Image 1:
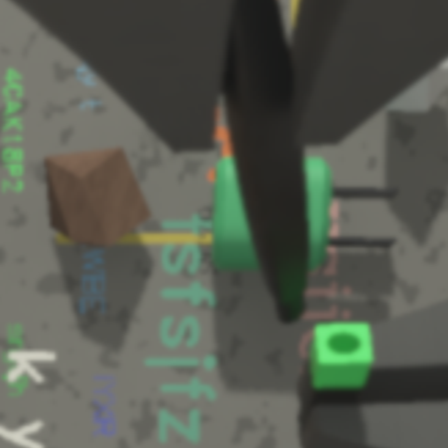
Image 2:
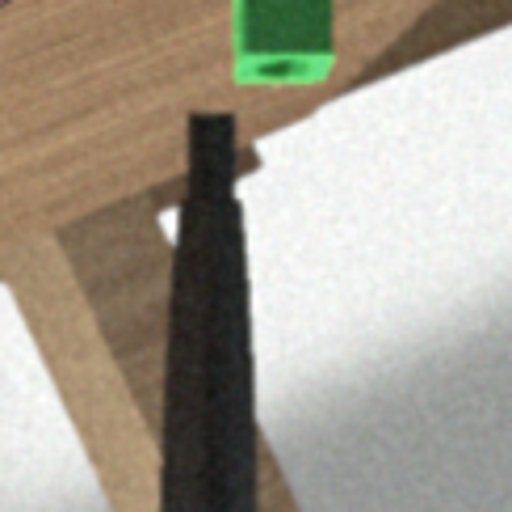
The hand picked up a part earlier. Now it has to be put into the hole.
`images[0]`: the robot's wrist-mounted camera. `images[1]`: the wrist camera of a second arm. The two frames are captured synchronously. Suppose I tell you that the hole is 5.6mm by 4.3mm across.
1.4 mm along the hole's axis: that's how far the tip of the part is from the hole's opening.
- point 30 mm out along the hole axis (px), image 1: (374, 227)
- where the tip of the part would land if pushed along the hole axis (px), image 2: (211, 95)
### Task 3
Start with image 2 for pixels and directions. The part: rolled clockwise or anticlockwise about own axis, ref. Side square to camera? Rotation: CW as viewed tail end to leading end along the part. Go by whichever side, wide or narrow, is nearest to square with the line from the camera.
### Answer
anticlockwise
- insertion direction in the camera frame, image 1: [0.07, 0.41, 0.91]
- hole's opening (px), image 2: (283, 68)
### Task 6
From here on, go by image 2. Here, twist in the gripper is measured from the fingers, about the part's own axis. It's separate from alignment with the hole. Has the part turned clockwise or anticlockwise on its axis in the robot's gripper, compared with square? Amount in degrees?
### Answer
anticlockwise, 28 deg
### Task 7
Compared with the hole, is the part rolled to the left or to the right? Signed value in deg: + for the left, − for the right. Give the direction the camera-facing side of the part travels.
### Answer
28
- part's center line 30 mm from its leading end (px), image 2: (209, 478)
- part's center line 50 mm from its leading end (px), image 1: (258, 87)
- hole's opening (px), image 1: (343, 343)
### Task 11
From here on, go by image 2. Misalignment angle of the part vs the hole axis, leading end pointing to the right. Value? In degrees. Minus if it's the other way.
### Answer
1
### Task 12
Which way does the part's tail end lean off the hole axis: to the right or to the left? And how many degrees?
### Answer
left, 1 deg
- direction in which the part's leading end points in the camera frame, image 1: [0.24, 0.41, 0.88]
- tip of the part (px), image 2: (211, 112)
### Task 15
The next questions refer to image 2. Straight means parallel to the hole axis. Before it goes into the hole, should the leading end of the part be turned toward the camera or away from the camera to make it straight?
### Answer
away
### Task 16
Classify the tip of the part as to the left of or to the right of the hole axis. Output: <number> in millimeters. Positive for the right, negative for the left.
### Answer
-5.6
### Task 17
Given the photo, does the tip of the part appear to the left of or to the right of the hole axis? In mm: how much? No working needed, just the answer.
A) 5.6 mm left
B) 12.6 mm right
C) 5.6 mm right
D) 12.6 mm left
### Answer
A
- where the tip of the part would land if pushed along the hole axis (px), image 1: (290, 318)
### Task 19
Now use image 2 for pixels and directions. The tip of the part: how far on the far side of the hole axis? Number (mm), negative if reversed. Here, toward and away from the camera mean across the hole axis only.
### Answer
7.7
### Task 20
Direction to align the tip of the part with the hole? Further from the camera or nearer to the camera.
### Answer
nearer
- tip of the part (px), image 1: (291, 313)
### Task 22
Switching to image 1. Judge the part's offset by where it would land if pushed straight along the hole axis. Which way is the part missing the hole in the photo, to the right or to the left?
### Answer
It's missing it to the left.
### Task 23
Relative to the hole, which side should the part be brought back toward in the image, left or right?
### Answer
Right
